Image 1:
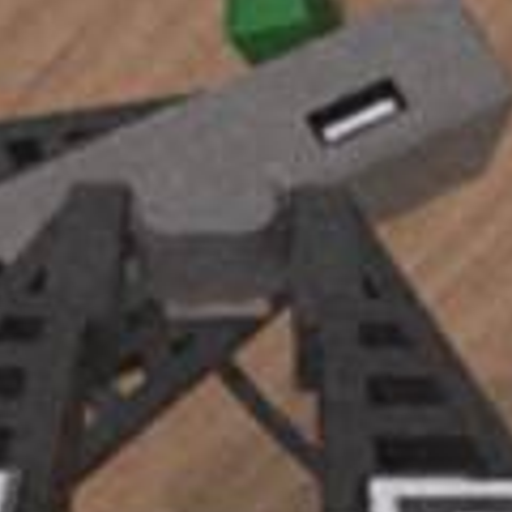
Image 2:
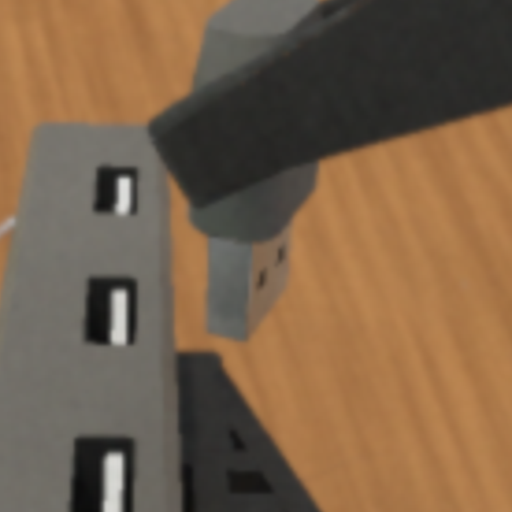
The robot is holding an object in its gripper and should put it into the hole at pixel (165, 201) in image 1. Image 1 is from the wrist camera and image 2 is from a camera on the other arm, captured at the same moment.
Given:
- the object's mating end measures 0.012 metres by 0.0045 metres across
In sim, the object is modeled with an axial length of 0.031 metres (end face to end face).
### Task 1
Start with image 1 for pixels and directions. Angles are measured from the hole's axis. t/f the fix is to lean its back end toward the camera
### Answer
true
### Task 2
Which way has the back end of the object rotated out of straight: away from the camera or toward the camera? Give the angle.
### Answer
Away from the camera, 2°
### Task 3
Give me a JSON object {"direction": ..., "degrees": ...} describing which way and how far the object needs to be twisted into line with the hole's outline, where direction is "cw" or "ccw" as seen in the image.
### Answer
{"direction": "ccw", "degrees": 26}
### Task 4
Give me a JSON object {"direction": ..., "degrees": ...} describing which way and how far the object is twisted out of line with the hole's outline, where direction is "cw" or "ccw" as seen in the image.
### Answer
{"direction": "cw", "degrees": 26}
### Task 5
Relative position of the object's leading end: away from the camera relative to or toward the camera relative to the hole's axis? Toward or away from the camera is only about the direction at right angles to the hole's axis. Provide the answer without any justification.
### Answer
toward
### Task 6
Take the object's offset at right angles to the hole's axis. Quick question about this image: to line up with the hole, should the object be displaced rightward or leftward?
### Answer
It should be displaced leftward.
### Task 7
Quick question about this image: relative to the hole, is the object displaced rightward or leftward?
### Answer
It's displaced rightward.
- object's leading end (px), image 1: (216, 298)
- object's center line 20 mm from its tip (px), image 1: (211, 238)
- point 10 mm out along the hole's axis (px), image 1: (161, 171)
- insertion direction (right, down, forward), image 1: [-0.01, 0.40, 0.92]
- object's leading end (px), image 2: (247, 309)
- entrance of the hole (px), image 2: (110, 309)
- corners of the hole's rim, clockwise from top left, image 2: (87, 275), (137, 277), (136, 345), (82, 343)
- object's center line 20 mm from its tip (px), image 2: (257, 128)
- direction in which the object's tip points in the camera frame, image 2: [0.01, 0.84, 0.53]
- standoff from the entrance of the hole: 0.4 mm
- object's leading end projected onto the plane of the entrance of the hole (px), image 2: (247, 313)
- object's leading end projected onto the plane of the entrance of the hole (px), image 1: (216, 299)
